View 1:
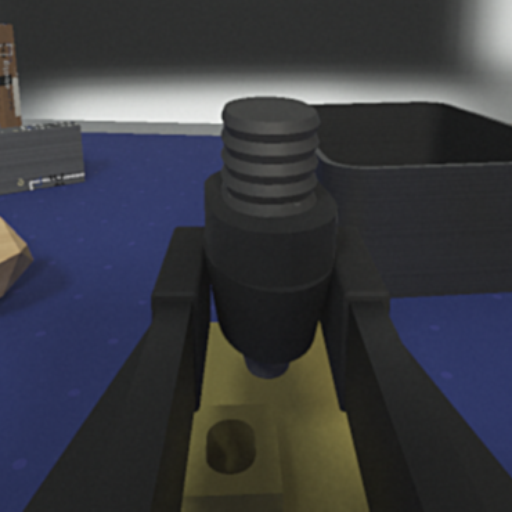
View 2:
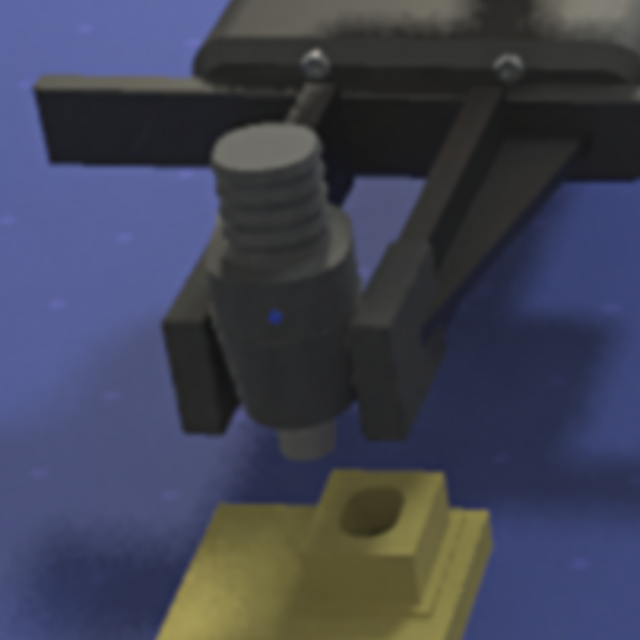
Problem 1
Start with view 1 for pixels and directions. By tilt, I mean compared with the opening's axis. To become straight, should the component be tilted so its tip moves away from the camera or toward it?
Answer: It should be tilted so its tip moves toward the camera.
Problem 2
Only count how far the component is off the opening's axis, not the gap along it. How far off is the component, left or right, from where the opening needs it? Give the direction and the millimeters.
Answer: 7 mm right
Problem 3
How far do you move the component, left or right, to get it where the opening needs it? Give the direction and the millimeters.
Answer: 7 mm left
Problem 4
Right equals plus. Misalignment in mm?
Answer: 7 mm
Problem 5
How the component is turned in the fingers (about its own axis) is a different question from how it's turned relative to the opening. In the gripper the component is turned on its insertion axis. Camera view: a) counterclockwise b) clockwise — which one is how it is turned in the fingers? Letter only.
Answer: a
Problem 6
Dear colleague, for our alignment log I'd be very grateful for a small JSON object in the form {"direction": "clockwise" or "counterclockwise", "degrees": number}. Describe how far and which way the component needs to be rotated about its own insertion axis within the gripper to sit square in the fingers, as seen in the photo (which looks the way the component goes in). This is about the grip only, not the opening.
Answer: {"direction": "clockwise", "degrees": 12}
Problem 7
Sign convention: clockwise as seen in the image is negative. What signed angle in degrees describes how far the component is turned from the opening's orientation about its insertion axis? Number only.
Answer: 10
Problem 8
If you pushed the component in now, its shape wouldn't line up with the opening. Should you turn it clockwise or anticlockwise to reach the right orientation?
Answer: Turn it clockwise.
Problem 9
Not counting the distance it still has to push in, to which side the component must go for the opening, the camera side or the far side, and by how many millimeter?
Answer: To the camera side, 4 mm.
